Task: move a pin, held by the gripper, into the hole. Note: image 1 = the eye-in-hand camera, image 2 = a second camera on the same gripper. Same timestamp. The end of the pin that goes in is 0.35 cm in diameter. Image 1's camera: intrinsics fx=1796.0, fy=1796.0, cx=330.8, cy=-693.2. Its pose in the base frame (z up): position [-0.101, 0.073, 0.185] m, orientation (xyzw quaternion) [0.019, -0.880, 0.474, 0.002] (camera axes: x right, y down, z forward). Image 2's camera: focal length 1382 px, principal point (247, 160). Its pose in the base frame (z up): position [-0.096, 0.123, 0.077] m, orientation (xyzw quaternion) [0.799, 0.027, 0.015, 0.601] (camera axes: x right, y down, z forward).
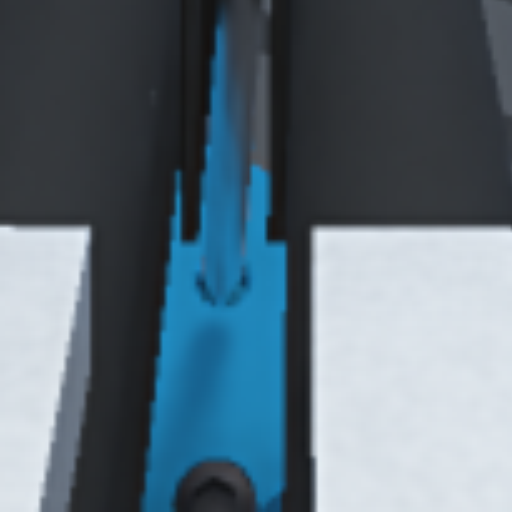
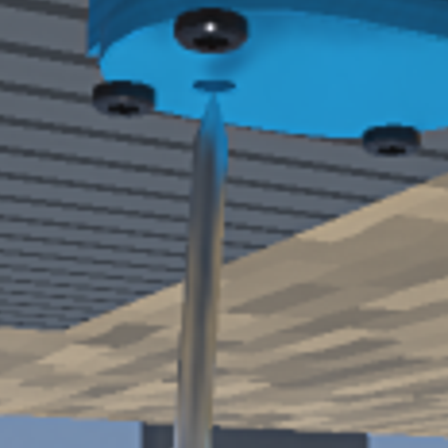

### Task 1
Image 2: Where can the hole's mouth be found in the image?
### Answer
(214, 87)
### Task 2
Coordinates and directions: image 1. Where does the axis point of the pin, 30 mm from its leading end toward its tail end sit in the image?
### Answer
(234, 77)
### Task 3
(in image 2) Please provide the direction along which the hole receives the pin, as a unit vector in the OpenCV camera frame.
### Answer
[0.01, -0.96, 0.28]
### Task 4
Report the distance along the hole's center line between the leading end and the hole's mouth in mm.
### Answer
1.6 mm
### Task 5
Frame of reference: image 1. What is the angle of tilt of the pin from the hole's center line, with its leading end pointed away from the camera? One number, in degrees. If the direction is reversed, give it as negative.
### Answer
-1.9
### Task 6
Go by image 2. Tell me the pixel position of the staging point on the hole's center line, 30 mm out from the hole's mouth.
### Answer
(209, 384)
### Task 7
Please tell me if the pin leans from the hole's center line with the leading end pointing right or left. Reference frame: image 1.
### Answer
Left
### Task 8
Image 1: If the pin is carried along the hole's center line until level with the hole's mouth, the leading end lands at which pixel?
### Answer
(220, 314)
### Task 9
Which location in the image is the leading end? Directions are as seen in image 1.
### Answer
(220, 304)
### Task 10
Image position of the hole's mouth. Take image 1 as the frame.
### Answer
(222, 279)
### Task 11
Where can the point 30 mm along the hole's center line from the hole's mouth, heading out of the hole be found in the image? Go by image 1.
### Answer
(218, 66)
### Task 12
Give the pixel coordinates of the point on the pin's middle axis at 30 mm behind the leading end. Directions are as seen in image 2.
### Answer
(194, 398)
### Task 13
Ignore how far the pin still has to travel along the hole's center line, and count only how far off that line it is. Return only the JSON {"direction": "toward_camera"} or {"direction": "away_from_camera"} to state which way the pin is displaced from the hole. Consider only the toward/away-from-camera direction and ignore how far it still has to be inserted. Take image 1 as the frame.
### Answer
{"direction": "toward_camera"}
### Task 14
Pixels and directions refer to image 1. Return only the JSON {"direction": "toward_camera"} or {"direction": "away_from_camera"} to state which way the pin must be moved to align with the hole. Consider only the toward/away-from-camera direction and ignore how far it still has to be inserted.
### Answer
{"direction": "away_from_camera"}
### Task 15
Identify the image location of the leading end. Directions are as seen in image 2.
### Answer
(214, 92)
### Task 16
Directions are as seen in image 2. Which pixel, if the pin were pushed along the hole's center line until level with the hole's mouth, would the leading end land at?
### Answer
(214, 78)
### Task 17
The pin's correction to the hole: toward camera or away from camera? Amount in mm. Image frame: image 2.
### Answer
Away from camera, 3.0 mm.
